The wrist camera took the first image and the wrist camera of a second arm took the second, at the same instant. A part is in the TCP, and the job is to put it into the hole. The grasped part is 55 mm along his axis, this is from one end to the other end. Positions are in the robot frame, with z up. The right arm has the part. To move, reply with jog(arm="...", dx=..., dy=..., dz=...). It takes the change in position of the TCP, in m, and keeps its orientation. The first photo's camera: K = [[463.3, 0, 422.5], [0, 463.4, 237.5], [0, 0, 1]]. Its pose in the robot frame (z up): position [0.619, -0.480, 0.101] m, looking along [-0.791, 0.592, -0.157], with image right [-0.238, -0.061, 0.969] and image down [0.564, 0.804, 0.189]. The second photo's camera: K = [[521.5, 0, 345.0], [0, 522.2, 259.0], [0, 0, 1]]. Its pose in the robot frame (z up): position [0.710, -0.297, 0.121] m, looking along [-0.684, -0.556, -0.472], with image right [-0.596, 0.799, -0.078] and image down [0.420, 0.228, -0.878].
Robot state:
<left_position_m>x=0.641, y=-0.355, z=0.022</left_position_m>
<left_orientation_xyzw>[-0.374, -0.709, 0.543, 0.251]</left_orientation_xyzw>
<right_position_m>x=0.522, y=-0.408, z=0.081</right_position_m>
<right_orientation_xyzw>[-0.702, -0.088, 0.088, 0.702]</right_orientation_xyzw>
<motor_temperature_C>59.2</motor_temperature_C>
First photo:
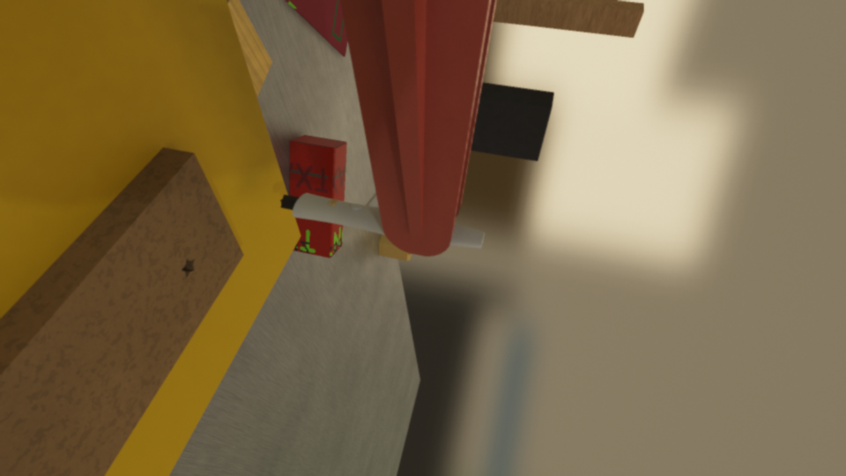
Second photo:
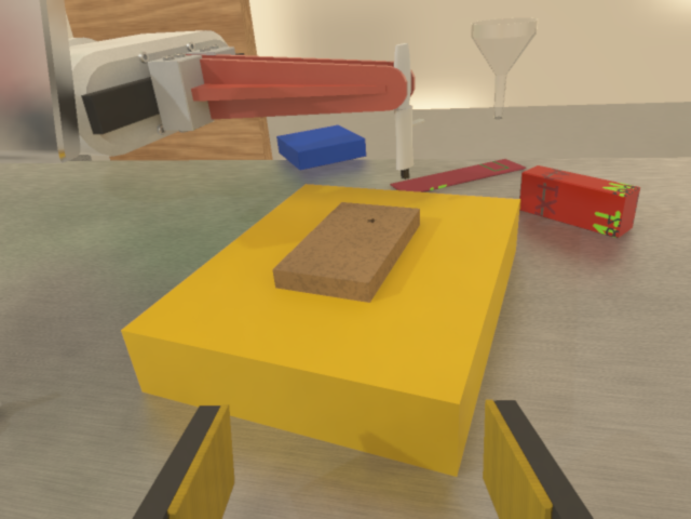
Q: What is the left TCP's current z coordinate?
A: 0.022 m

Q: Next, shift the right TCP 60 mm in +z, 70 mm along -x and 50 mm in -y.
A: jog(arm="right", dx=-0.070, dy=-0.050, dz=0.060)

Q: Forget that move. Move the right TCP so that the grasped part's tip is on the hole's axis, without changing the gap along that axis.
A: jog(arm="right", dx=0.030, dy=0.002, dz=0.000)
